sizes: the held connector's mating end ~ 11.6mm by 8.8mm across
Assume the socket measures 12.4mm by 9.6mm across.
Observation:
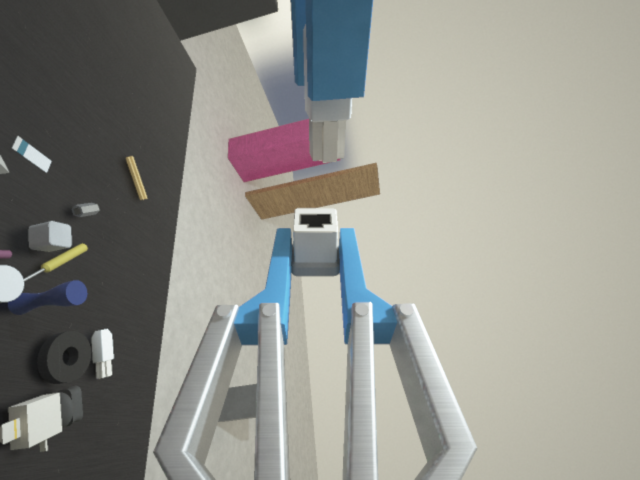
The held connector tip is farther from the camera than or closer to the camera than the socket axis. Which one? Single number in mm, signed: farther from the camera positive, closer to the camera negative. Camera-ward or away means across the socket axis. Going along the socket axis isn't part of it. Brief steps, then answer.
Tip at (326, 155), socket at (315, 219)
Gap along the axis ≈ 26.5 mm
Pushed straight in, it lands at (325, 216)
Its miss has a component of 3.1 px farther from the camera
Scale that way ≈ 1.33 px/mm
Offset = 3.1 / 1.33 = 2.3 mm
So: 2.3

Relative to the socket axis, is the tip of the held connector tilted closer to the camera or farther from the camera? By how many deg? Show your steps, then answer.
Tip at (326, 155)
10 mm back along its center line: (327, 129)
If it were straight, that would be at (327, 128)
The difference has a component of 0.5 px closer to the camera
At about 0.97 px/mm, that's 0.5 / 0.97 = 0.5 mm
Its back end leans asin(0.5 / 10) = 3° that way, so its tip points farther from the camera
So: Farther, 3°

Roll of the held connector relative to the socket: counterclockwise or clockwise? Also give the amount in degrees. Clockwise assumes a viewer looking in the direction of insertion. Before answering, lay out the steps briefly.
Across its tip, its midline runs from (311, 157) to (341, 154)
Matched to the socket, that would run from (310, 155) to (342, 155)
So it's rolled about 12° counterclockwise
So: Counterclockwise, 12°

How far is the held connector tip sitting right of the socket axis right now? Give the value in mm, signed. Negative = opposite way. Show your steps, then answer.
Tip at (326, 155), socket at (315, 219)
Gap along the axis ≈ 26.5 mm
Pushed straight in, it lands at (325, 216)
Its miss has a component of 9.9 px right
Scale that way ≈ 2.42 px/mm
Offset = 9.9 / 2.42 = 4.1 mm
So: 4.1

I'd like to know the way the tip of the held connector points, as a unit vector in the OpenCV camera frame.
[-0.01, 0.77, 0.64]
